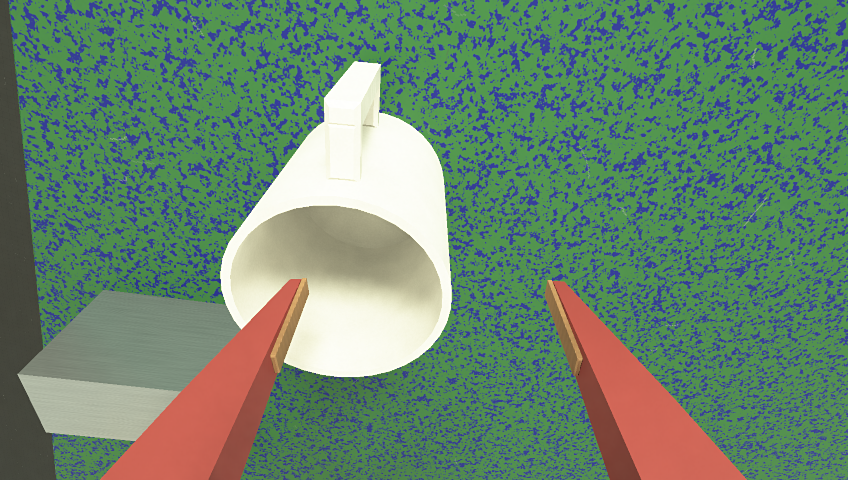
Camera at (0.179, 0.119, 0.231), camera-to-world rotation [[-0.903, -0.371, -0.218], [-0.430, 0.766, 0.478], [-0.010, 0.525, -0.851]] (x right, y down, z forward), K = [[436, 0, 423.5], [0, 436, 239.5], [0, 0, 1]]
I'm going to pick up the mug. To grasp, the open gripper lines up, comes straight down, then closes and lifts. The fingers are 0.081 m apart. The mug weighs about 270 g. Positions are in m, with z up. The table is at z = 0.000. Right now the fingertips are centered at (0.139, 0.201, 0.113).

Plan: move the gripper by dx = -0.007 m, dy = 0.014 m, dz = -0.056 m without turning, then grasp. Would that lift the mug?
Yes

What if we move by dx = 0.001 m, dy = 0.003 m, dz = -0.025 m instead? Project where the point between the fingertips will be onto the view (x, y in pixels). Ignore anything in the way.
(421, 252)

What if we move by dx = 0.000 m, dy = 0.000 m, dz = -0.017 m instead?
(426, 257)

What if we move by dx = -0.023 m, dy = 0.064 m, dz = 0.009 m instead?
(408, 431)

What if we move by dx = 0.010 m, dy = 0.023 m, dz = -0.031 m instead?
(382, 272)
